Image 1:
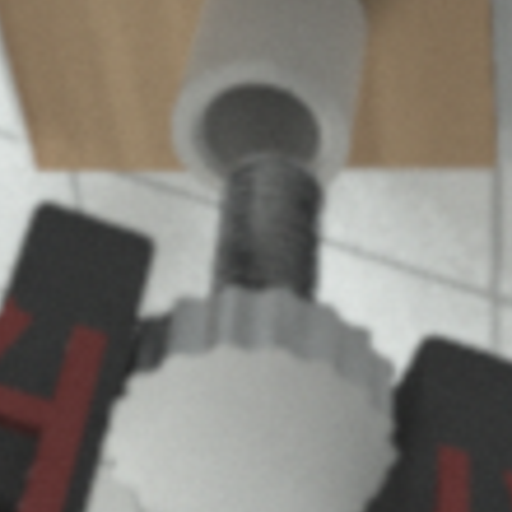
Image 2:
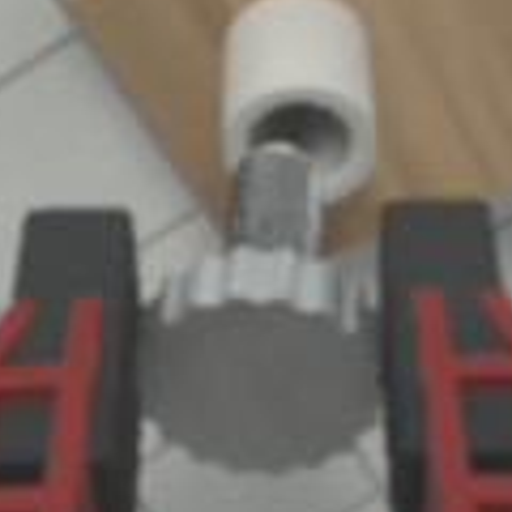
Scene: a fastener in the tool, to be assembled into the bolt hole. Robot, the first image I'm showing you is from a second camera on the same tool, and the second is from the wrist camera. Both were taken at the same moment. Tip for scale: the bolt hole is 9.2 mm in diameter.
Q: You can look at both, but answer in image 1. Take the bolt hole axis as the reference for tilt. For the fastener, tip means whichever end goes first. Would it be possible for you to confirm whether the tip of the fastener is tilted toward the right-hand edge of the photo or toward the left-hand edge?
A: It is tilted toward the left-hand edge.
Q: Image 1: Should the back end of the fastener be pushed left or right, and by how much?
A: Left, 4°
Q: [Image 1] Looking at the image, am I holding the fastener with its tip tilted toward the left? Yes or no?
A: Yes
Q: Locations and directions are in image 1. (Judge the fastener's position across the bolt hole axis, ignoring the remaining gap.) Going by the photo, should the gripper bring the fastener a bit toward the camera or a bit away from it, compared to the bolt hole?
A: A bit toward the camera, 0.9 mm.
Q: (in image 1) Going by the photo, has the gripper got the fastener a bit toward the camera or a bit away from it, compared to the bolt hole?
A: A bit away from the camera, 0.9 mm.
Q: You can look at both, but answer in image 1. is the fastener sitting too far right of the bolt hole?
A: yes
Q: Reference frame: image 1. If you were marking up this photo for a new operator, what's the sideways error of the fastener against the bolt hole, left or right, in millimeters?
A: Right, 1.8 mm
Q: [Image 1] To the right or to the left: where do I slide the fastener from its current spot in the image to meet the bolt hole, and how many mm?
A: To the left, 1.8 mm
